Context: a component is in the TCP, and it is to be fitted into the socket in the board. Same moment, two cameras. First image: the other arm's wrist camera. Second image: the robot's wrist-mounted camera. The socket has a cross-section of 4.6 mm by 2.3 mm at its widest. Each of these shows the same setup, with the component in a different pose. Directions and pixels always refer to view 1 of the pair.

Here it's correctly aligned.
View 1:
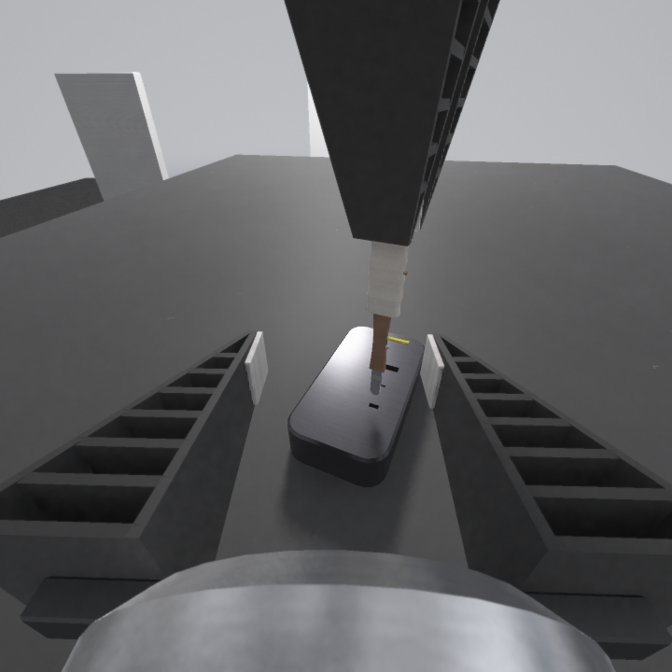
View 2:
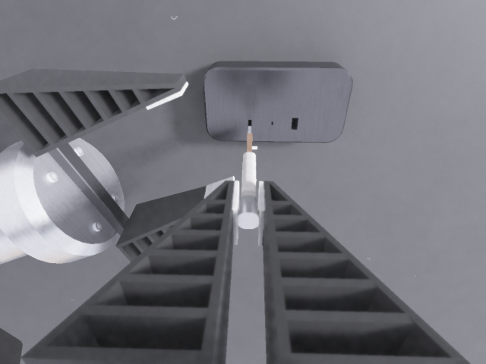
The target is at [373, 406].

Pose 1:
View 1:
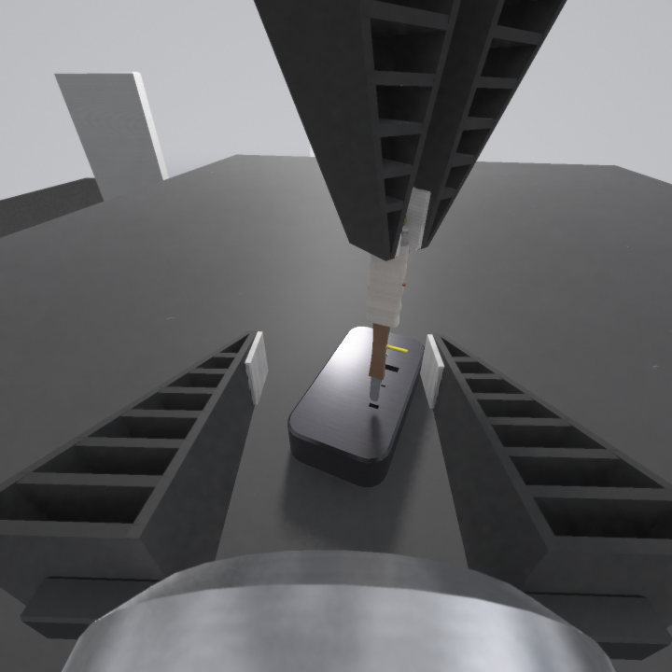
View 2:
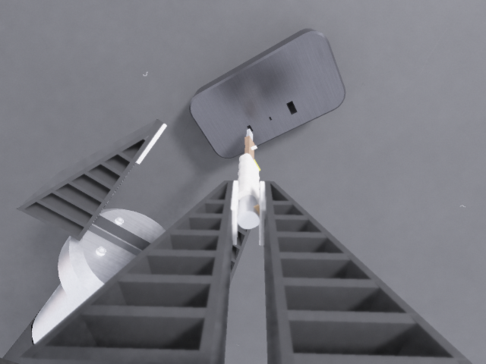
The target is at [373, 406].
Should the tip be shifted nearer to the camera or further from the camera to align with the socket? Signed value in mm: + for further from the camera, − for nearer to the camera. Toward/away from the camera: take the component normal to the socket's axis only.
0
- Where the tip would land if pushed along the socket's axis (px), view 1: [373, 405]
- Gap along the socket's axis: 4 mm

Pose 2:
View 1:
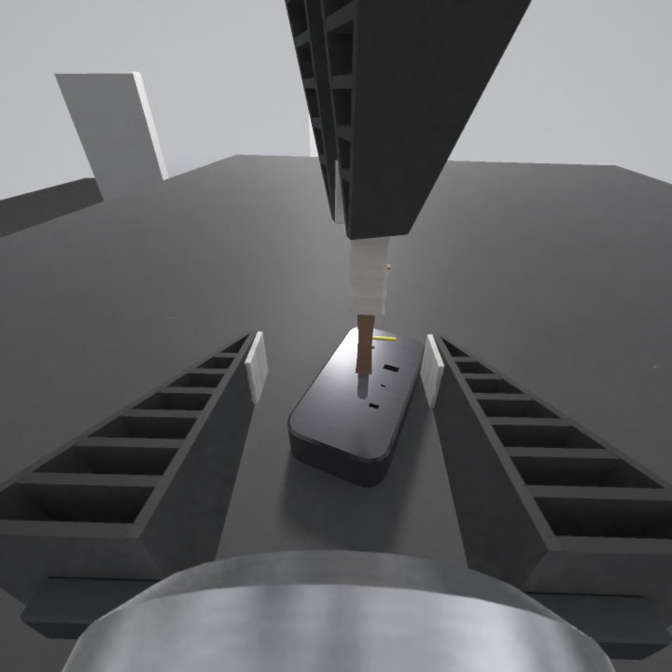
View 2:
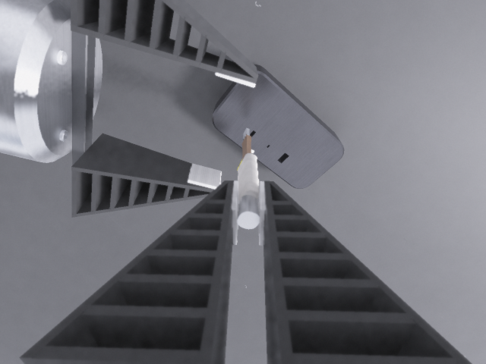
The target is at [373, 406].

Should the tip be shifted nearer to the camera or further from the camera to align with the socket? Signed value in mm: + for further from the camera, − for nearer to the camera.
7
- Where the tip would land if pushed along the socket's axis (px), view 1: [361, 416]
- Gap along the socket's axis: 11 mm

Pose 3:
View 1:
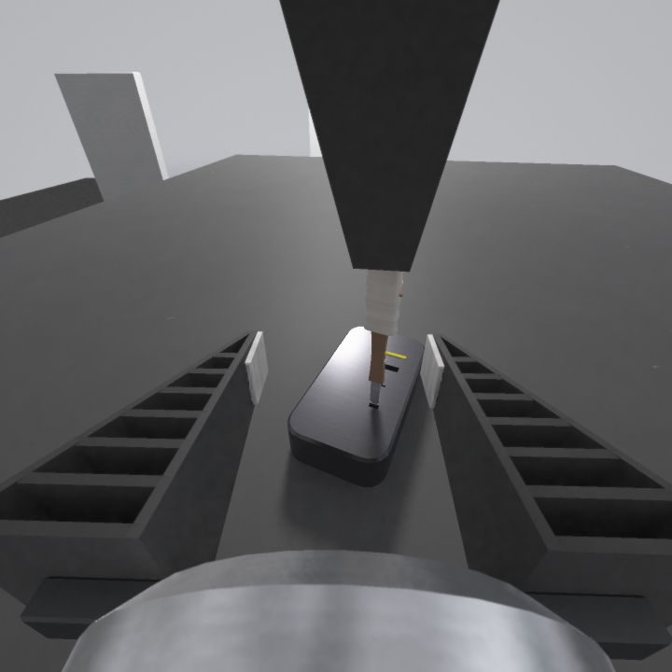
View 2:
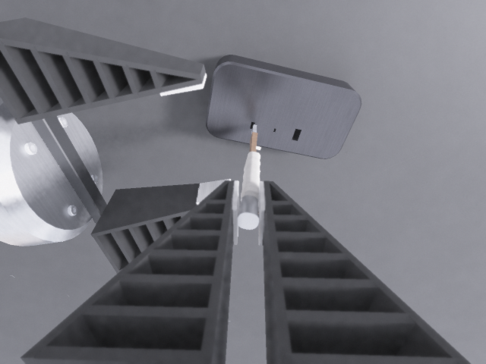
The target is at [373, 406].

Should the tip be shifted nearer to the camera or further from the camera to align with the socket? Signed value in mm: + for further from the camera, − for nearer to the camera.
-1
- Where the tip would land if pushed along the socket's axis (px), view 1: [374, 404]
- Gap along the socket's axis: 1 mm

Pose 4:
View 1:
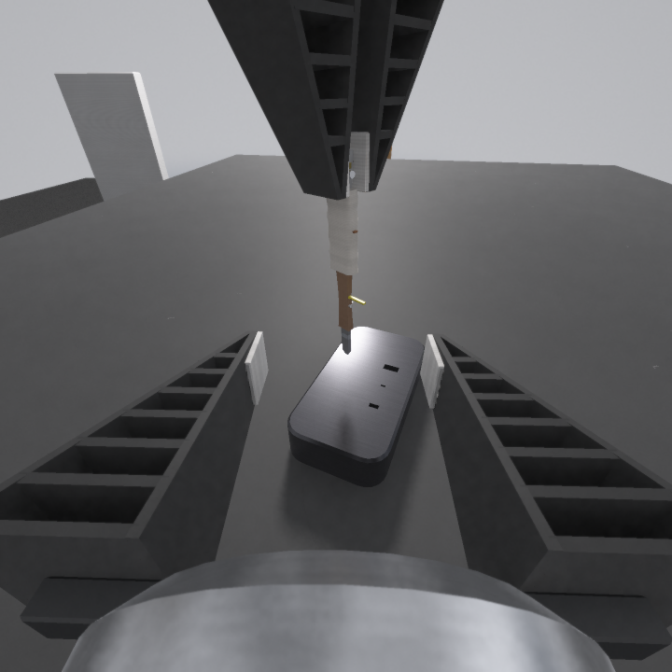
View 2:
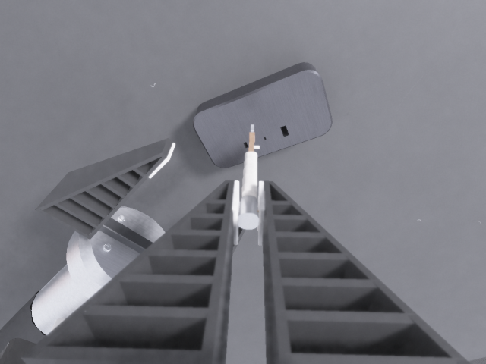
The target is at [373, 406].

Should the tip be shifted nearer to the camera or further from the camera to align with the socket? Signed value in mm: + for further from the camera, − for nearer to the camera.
-17
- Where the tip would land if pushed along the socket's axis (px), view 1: [346, 378]
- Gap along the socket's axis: 16 mm

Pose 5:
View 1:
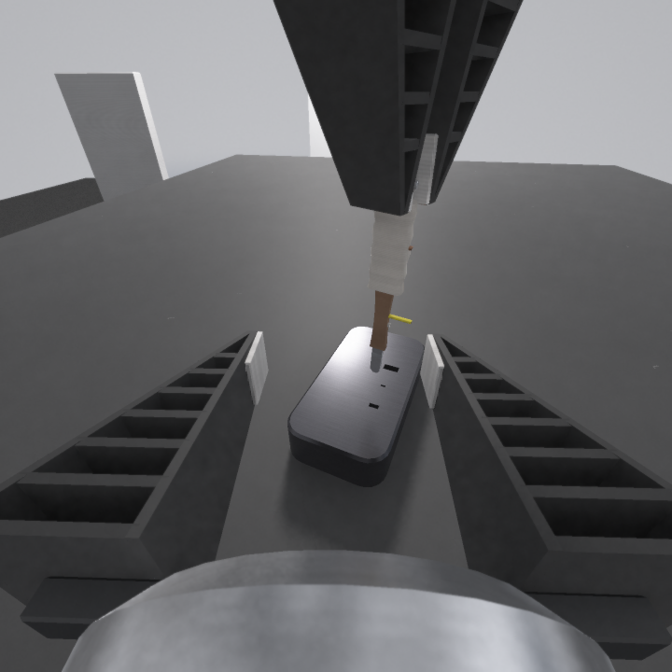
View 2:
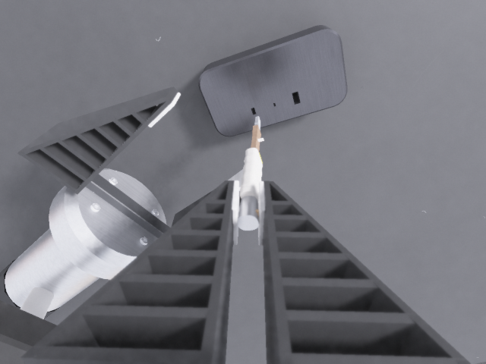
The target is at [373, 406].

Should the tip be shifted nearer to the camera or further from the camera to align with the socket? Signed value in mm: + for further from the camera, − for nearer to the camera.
-4
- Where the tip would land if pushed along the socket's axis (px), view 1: [372, 399]
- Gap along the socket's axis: 18 mm
